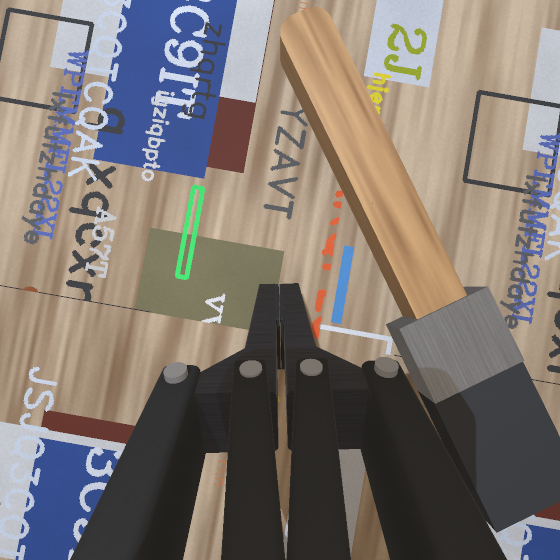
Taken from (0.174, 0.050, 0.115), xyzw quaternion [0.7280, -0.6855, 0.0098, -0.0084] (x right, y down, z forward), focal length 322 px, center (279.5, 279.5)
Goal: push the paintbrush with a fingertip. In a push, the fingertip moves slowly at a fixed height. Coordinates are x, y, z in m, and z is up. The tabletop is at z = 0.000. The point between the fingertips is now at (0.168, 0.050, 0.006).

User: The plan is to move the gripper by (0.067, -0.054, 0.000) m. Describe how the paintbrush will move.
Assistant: It slides, and turns clockwise by about 30° (seen from above).

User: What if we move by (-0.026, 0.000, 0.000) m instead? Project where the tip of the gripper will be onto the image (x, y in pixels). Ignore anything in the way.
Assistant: (274, 383)

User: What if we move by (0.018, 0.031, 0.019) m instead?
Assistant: (172, 240)
